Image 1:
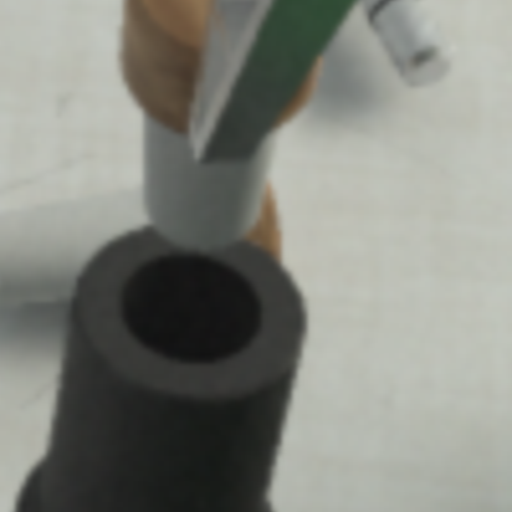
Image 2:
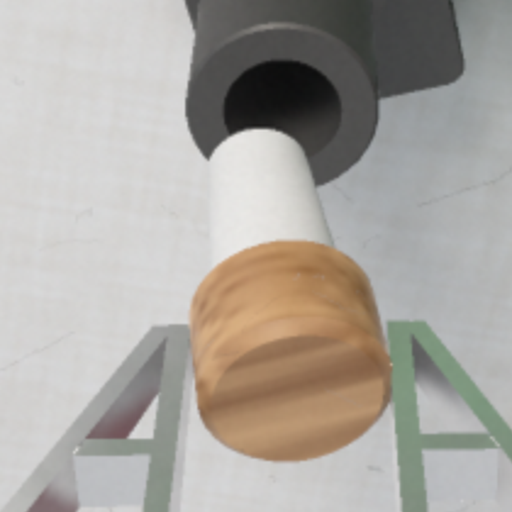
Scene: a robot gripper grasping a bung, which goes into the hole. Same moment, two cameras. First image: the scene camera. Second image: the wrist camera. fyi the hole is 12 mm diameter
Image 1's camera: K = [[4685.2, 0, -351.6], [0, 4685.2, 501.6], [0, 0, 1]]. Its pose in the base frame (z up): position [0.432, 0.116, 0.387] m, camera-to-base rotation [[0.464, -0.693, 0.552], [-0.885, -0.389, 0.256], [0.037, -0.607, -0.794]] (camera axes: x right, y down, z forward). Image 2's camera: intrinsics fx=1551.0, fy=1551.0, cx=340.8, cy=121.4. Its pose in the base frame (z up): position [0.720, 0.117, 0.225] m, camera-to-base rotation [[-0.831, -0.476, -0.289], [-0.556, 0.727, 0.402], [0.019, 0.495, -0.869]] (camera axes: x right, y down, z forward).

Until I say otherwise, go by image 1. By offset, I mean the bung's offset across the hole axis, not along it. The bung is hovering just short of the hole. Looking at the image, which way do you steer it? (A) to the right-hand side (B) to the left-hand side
A
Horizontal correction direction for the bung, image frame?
right
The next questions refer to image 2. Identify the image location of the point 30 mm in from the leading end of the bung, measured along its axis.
[296, 394]
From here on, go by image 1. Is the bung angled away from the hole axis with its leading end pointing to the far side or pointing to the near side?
Far side
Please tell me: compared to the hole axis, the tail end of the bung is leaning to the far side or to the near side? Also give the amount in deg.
Near side, 9°
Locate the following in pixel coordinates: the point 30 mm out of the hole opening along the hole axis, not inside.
[240, 63]
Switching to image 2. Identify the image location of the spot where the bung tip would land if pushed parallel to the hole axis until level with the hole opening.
[260, 113]
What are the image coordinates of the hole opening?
[282, 112]
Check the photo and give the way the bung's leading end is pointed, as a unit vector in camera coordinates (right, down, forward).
[-0.15, -0.56, 0.81]
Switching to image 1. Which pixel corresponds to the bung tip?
[202, 200]
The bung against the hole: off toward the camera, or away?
away
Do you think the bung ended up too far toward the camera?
No
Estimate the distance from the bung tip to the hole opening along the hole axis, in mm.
11.1 mm
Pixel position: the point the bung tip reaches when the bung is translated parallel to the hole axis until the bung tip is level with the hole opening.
[185, 287]
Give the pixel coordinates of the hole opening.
[190, 308]
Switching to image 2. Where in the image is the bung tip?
[257, 170]
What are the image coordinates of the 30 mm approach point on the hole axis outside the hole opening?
[277, 286]
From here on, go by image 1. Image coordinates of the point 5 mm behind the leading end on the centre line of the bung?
[206, 166]
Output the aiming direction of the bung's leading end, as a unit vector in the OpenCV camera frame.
[0.04, 0.49, 0.87]
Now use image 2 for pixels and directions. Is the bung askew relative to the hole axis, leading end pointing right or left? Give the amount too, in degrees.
Left, 8°
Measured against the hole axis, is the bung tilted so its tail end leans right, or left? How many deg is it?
Right, 8°
